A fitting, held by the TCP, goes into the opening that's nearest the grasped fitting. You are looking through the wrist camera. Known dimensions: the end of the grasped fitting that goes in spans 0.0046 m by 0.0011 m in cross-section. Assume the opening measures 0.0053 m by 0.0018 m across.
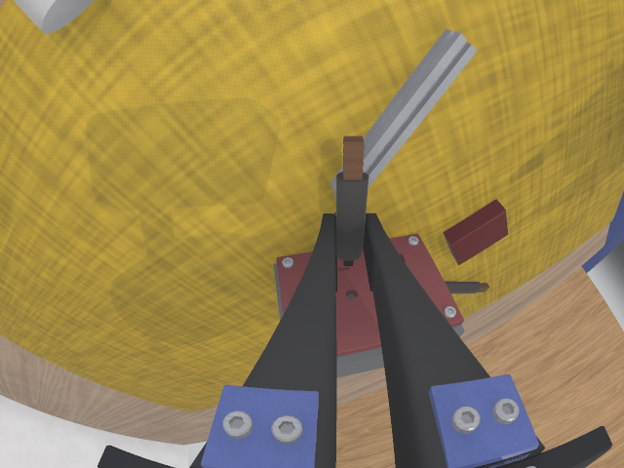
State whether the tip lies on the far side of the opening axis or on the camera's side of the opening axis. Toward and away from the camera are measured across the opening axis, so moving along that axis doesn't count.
far side
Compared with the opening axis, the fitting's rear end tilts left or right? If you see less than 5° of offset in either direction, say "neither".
neither
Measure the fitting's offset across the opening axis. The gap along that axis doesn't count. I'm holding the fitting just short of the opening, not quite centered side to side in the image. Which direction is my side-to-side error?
Rightward.
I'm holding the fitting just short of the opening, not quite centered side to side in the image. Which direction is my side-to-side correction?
Leftward.
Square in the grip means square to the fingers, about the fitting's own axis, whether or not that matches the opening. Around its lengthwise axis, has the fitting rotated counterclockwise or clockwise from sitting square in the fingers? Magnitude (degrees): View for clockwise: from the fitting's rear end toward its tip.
Hard to tell from this view: somewhere between 13° clockwise and 19° counterclockwise. A closer look or another angle would help.
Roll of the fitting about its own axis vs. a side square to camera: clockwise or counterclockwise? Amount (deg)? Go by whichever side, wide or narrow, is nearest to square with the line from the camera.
Unclear from this view: probably between 13° clockwise and 19° counterclockwise. I'd look again from closer, or from another side.
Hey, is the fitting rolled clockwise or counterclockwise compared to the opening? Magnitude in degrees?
Can't tell exactly from this view: somewhere between 38° clockwise and 7° clockwise. I'd look again from closer, or from another side.
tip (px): (348, 265)
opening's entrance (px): (343, 268)
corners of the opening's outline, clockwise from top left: (338, 268), (348, 266), (349, 269), (338, 271)
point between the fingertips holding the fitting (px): (349, 228)
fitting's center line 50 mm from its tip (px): (352, 178)
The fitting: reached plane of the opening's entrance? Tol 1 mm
yes
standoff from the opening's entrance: 0.2 mm
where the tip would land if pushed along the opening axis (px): (348, 265)
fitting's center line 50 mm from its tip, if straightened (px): (352, 178)
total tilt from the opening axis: 0°
